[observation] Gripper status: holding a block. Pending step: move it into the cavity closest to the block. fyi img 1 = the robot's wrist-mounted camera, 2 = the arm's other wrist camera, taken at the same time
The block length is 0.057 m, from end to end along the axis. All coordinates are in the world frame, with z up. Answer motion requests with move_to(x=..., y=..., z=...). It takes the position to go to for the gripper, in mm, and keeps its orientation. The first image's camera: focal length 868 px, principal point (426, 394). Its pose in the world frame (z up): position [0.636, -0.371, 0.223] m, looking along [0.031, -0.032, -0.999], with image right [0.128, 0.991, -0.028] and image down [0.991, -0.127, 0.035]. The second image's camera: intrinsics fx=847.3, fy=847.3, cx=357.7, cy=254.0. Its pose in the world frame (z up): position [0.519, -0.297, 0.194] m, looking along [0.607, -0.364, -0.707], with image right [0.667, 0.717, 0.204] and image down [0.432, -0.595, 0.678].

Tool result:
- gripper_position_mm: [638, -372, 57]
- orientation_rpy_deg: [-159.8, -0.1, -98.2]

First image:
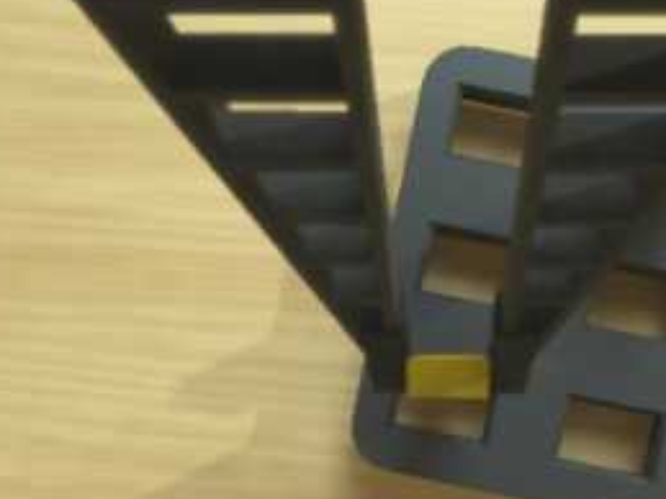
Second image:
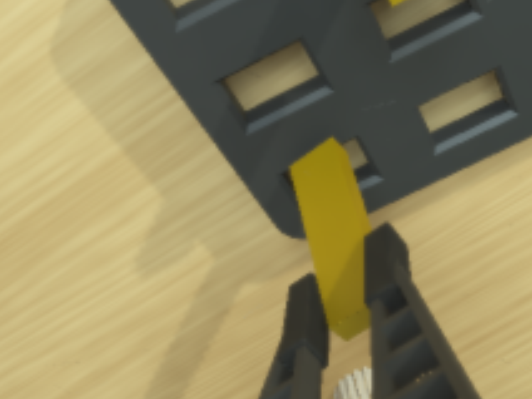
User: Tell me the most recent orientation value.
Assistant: [-159.8, -0.1, -98.2]
